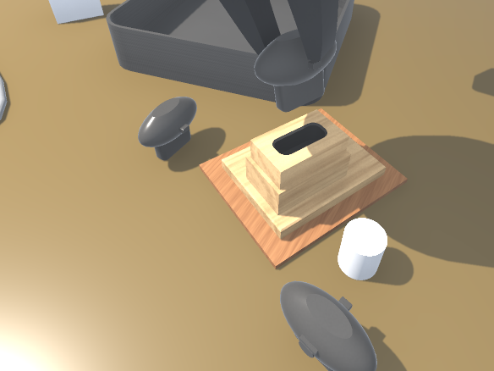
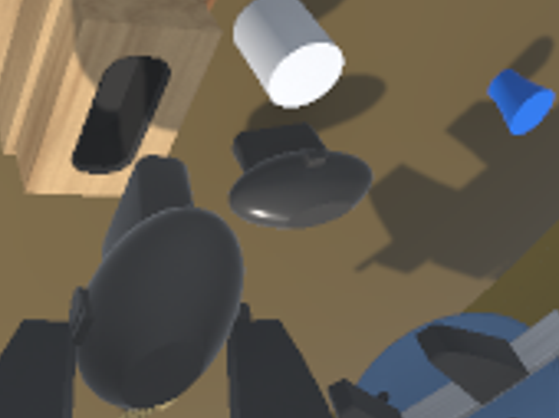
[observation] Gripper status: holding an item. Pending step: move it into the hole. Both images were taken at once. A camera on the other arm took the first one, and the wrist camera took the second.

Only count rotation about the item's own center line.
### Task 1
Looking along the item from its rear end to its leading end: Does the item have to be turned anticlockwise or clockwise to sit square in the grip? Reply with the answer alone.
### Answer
anticlockwise
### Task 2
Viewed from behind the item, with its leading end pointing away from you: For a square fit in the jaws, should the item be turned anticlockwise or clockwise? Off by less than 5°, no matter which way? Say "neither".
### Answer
anticlockwise
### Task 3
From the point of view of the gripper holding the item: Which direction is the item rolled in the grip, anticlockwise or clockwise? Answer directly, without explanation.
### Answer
clockwise
